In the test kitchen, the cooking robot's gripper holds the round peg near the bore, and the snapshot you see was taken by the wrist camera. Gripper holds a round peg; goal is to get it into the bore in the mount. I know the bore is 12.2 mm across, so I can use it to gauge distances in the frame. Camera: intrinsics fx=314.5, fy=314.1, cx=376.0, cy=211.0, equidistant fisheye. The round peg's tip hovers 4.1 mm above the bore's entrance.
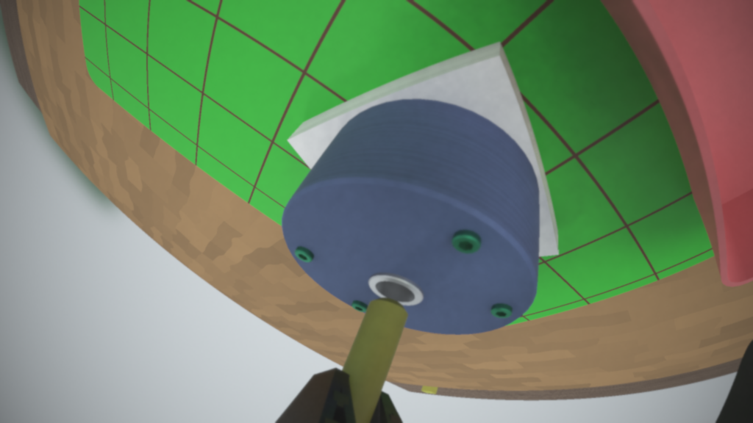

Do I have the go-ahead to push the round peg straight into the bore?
Yes. It's lined up and straight, so guide it straight in.
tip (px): x=390, y=304
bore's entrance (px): x=394, y=292
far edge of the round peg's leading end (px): x=388, y=308
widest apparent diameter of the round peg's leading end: 27 px
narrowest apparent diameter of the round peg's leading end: 10 px
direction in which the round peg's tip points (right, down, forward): [0.33, -0.72, 0.60]
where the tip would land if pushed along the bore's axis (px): x=395, y=292
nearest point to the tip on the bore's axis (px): x=390, y=304
